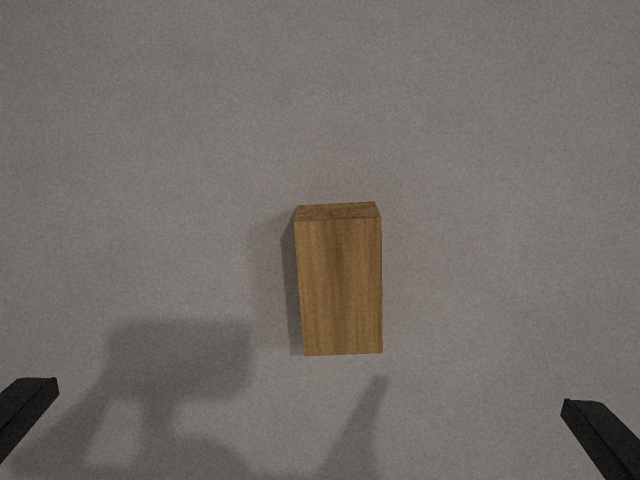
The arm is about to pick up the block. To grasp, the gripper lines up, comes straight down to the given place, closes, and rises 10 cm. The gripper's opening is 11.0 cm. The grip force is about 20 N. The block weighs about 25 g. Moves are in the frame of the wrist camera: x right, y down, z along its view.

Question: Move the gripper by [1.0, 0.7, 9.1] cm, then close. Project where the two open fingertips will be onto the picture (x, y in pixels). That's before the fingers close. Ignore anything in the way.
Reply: [207, 332] and [468, 343]

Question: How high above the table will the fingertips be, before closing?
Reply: 1.4 cm

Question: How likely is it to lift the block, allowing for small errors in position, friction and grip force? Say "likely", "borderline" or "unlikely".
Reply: likely

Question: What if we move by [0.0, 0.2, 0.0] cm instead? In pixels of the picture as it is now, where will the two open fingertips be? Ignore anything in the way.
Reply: [58, 394] and [561, 415]

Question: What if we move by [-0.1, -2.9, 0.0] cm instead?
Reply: [54, 251] and [557, 272]

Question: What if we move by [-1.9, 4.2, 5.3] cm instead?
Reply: [92, 458] and [419, 472]
